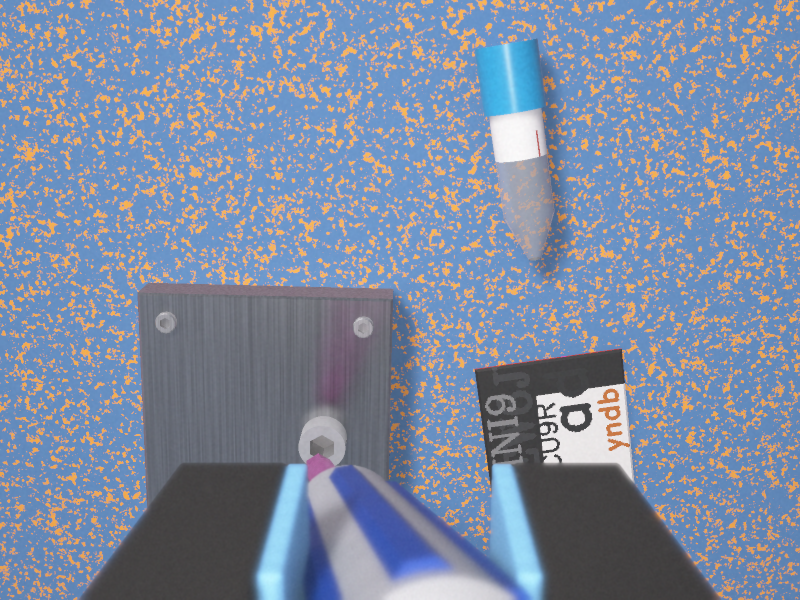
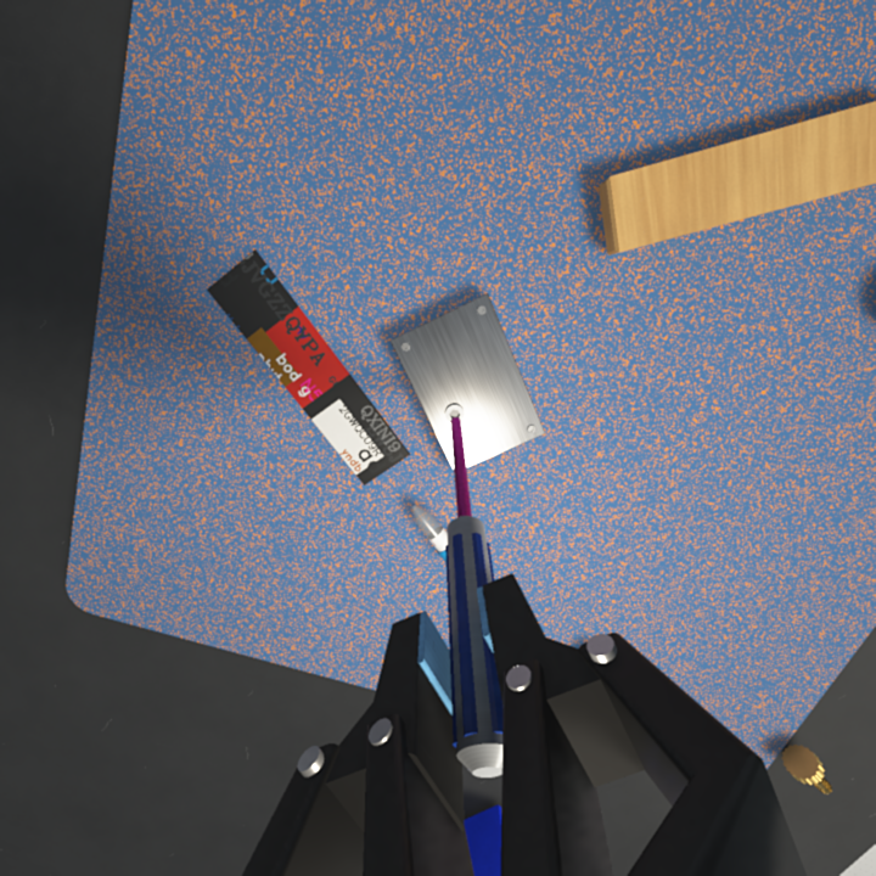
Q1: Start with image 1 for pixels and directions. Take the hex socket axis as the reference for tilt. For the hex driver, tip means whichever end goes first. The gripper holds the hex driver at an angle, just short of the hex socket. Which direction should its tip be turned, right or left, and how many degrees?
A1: Right, 4 degrees
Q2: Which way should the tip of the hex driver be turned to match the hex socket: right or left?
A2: Right
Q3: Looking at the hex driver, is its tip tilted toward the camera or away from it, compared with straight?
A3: away
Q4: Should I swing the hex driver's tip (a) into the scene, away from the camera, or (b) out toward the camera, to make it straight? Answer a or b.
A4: b
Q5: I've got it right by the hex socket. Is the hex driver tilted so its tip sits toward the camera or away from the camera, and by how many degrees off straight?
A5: Tip away from the camera, 20°
